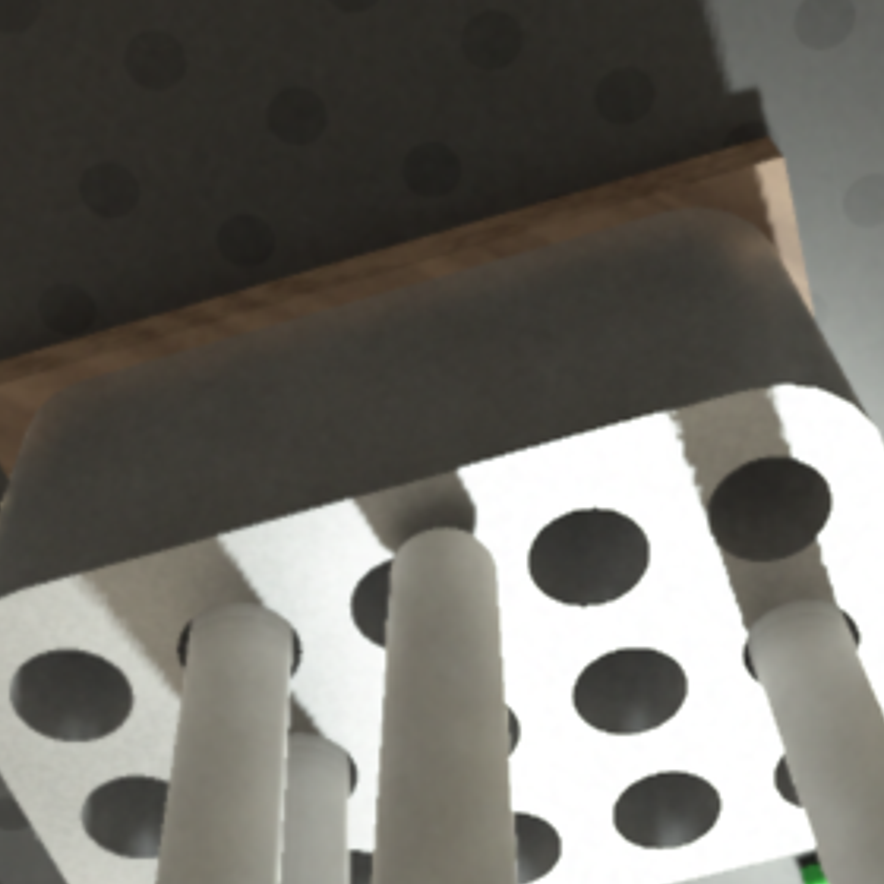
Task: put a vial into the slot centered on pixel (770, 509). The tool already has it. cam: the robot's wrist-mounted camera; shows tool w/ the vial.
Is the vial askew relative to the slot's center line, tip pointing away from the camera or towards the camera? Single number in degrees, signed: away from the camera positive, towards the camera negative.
7
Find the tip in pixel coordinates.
[444, 570]
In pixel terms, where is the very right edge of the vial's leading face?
[492, 560]
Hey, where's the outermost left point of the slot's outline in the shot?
[706, 524]
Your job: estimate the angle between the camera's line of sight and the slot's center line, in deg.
38 degrees
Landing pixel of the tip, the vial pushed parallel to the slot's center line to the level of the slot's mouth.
[443, 553]
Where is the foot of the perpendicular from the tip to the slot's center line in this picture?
[776, 526]
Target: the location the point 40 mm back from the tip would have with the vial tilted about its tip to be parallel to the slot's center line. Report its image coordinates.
[471, 876]
